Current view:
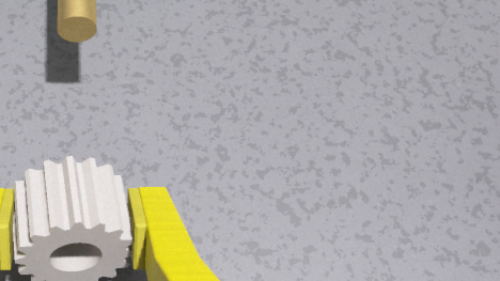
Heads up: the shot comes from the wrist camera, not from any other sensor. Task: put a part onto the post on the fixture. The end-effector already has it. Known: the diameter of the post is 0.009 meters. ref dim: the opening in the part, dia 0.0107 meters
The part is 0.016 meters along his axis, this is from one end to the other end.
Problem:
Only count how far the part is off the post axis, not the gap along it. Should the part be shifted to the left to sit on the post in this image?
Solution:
No
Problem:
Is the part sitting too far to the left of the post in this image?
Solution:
Yes
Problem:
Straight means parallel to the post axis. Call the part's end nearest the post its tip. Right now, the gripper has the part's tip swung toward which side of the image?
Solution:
Left
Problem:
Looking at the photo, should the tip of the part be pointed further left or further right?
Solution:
It should be pointed further right.
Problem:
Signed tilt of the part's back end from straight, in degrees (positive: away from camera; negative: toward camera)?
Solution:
-11.8°
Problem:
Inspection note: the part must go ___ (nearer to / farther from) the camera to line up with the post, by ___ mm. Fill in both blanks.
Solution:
Nearer to, 9.3 mm
